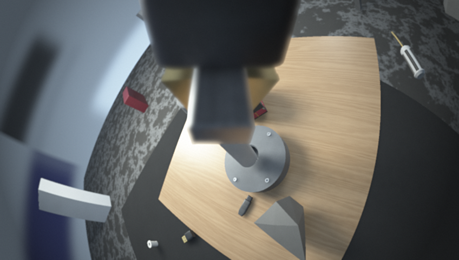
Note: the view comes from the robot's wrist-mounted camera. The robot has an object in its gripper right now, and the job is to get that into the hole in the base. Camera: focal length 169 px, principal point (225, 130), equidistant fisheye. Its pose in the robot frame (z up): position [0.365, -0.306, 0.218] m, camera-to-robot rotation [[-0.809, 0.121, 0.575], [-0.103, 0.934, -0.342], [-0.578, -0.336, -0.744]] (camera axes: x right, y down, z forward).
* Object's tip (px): (247, 158)
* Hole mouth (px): (249, 155)
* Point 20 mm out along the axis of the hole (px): (241, 151)
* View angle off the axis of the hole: 31 degrees
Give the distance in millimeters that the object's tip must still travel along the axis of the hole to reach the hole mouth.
Can't tell exactly from this far: about 0 to 20 mm. A closer look would settle it.
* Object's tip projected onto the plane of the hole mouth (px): (251, 160)
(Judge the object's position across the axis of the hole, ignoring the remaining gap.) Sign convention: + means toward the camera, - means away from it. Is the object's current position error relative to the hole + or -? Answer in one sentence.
The error is +.
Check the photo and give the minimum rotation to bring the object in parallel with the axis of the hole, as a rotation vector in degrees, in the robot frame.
[-7, 12, 0]
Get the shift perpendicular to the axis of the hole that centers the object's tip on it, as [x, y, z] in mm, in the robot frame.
[4.2, -6.7, 0.0]
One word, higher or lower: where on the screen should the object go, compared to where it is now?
higher
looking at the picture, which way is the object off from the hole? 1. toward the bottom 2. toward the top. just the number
1
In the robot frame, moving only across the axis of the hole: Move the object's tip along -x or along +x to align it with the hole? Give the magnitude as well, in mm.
4.2 mm +x
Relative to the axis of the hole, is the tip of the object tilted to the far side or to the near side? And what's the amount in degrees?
9 degrees to the far side
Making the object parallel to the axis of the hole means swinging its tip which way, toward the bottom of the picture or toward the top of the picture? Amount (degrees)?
11 degrees up
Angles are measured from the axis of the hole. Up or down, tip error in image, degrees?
Down 11°
